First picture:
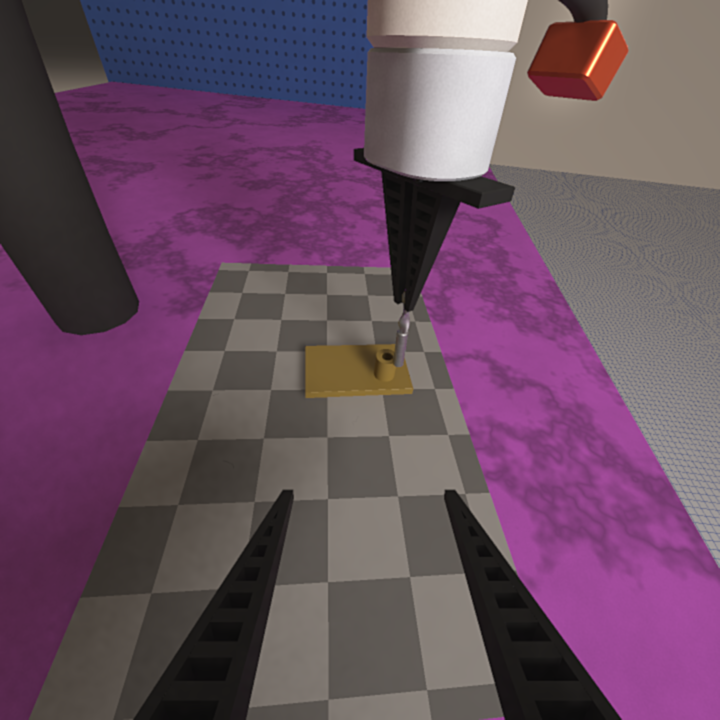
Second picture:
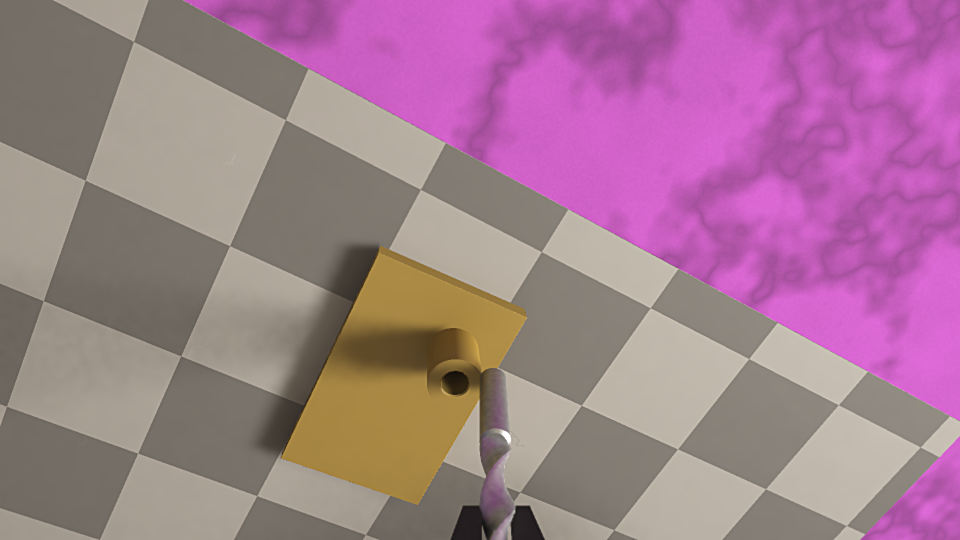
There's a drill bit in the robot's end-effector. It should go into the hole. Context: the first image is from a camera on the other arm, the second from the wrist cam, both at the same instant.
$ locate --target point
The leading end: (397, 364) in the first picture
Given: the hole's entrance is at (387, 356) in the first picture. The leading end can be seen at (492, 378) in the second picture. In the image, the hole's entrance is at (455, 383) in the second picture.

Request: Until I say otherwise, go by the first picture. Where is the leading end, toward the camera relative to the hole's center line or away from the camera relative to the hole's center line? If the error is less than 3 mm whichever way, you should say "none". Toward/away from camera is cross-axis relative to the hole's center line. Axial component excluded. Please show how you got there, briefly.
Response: The first picture: leading end at (397, 364), hole at (387, 356)
The second picture: leading end at (492, 378), hole at (455, 383)
Let g be the gap along the axis, d the offset away from the first picture's camera, and s the offset to the right in the first picture
s ≈ 8.8 mm
In the first picture it looks -4.3 mm out along the axis: 0.73 g + 0.69 d - 0.02 s = -4.3
In the second picture it looks -0.9 mm out along the axis: 0.54 g - 0.62 d - 0.57 s = -0.9
Solving: g = 0.3 mm, d = -6.3 mm
Answer: Toward

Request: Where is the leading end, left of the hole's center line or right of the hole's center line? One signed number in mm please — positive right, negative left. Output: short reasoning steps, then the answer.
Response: Leading end at (397, 364), hole at (387, 356)
Gap along the axis ≈ 0.4 mm
Pushed straight in, it lands at (397, 364)
Its miss has a component of 12.2 px right
Scale that way ≈ 1.38 px/mm
Offset = 12.2 / 1.38 = 8.8 mm
Answer: 8.8

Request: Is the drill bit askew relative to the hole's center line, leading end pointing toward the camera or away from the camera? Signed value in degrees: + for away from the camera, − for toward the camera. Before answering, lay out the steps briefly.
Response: Leading end at (397, 364)
30 mm back along its center line: (402, 330)
If it were straight, that would be at (404, 332)
The difference has a component of 1.5 px away from the camera
At about 0.96 px/mm, that's 1.5 / 0.96 = 1.6 mm
Its back end leans asin(1.6 / 30) = 3° that way, so its leading end points toward the camera
Answer: -3

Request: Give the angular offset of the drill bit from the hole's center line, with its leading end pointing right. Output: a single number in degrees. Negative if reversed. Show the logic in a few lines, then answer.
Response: Leading end at (397, 364)
30 mm back along its center line: (402, 330)
If it were straight, that would be at (404, 332)
The difference has a component of 2.3 px left
At about 1.53 px/mm, that's 2.3 / 1.53 = 1.5 mm
Its back end leans asin(1.5 / 30) = 3° that way, so its leading end points right
Answer: 3

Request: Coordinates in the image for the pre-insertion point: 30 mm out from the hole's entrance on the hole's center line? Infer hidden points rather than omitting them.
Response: (392, 324)

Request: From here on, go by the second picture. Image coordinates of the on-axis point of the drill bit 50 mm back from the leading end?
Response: (497, 505)

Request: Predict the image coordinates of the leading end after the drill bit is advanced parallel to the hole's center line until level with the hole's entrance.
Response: (492, 377)
